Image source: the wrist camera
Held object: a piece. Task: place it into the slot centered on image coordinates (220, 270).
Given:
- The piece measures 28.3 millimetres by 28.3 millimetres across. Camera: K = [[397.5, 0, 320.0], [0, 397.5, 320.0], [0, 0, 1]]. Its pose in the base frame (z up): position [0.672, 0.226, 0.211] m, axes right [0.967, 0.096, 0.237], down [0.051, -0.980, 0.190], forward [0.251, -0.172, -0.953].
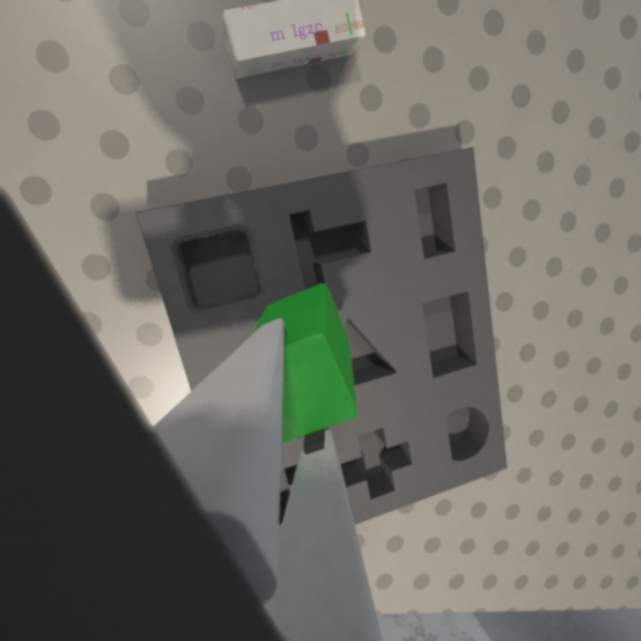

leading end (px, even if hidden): (307, 322)
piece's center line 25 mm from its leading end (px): (304, 343)
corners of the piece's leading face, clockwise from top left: (268, 307), (324, 284), (346, 338), (292, 359)
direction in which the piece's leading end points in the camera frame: [0.02, -0.31, 0.95]

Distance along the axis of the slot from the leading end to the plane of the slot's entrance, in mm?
Unclear from nearly end-on: roughly 7 to 27 mm. A look from the side would help.
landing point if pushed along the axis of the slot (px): (300, 316)

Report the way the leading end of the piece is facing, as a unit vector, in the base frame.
[0.25, 0.14, -0.96]

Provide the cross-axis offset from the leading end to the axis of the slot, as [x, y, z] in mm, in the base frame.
[-38.2, 18.6, 0.0]

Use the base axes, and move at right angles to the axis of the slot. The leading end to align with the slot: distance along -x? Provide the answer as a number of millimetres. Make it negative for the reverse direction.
+38.2

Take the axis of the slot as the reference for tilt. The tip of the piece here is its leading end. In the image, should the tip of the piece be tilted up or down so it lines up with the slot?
down

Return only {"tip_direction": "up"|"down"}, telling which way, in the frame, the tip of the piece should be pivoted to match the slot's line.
{"tip_direction": "down"}

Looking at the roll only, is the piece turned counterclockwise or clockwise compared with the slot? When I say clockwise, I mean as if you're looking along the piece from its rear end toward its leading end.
counterclockwise

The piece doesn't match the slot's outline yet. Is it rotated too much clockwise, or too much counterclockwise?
It's rotated too much counterclockwise.

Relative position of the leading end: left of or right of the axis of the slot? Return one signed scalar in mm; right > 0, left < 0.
+36.1

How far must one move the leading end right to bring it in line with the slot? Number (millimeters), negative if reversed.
-36.1

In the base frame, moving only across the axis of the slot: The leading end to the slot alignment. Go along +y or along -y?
+y

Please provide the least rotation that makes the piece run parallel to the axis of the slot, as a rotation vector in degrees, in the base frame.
[-8, 14, 0]

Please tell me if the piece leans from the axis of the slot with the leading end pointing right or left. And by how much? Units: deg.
15° right

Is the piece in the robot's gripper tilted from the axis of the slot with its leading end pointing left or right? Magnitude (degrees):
15° right

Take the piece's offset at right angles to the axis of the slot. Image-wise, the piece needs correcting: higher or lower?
Higher
